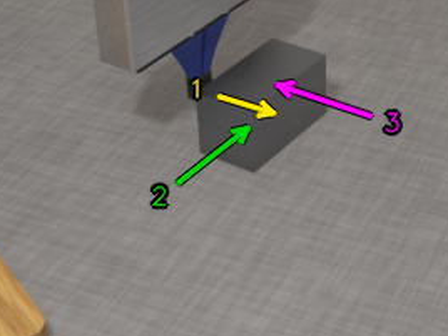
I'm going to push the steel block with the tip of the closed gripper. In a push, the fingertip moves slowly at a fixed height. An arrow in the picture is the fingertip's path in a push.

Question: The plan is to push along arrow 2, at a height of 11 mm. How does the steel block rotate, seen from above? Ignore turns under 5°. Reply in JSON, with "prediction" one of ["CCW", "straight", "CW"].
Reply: {"prediction": "straight"}
